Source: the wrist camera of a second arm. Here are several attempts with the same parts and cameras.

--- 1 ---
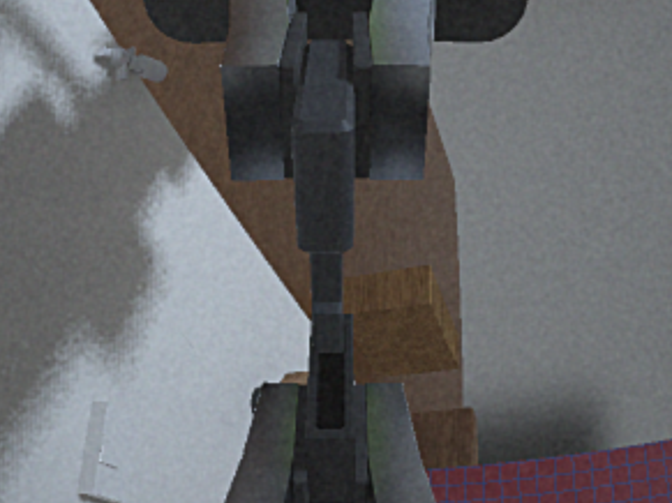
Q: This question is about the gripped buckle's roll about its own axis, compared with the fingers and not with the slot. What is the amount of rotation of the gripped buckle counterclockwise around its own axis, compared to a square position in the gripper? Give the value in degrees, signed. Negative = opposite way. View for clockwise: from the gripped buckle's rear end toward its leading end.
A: 0

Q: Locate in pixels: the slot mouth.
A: [330, 369]

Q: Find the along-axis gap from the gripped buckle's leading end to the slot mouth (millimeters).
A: 18 mm

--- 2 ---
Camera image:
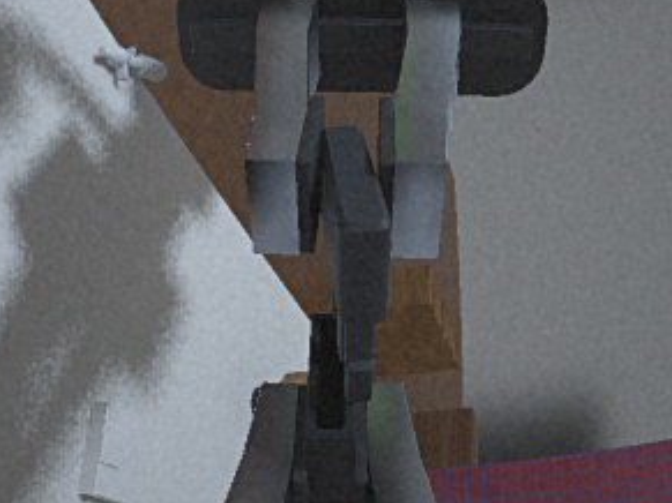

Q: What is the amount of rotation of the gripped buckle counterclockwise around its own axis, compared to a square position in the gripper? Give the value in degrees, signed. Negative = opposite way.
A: 10

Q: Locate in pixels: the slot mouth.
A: [330, 369]

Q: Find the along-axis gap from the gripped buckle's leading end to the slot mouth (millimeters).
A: 0 mm

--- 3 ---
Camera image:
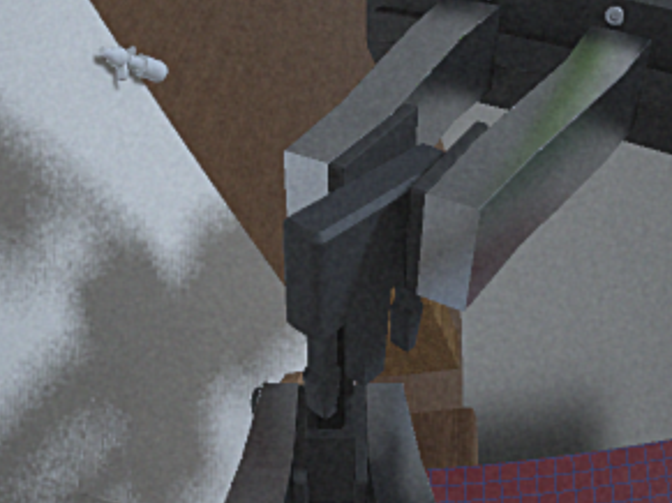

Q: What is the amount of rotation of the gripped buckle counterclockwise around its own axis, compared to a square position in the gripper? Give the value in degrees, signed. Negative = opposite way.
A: -12

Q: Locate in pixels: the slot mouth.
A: [330, 369]

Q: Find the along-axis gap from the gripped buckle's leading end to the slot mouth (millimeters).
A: 2 mm

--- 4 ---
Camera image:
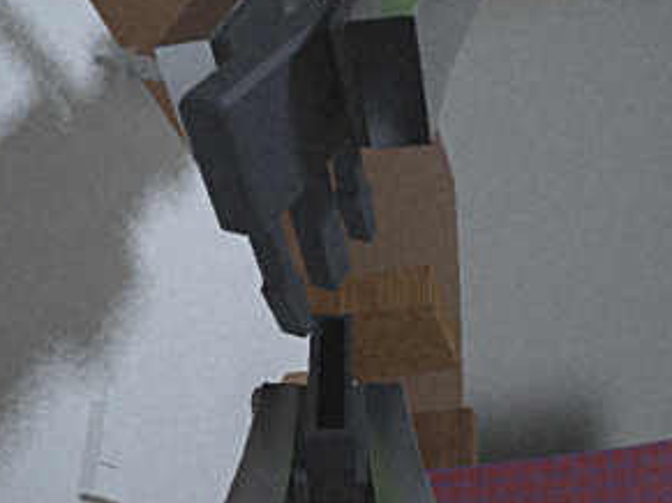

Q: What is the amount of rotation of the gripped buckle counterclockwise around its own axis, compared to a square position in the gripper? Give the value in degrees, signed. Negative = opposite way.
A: -18

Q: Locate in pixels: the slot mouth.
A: [330, 369]

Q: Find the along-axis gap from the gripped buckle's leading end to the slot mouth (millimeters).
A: 25 mm
